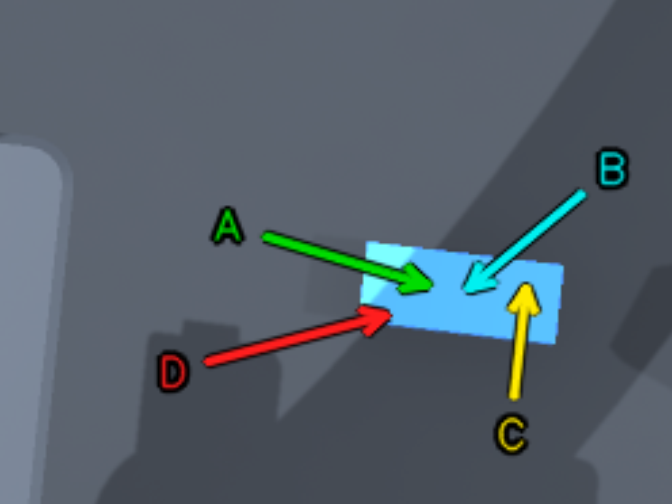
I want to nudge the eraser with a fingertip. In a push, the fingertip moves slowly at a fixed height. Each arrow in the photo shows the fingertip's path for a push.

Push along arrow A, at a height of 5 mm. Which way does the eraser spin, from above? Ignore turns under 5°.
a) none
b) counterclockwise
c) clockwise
a
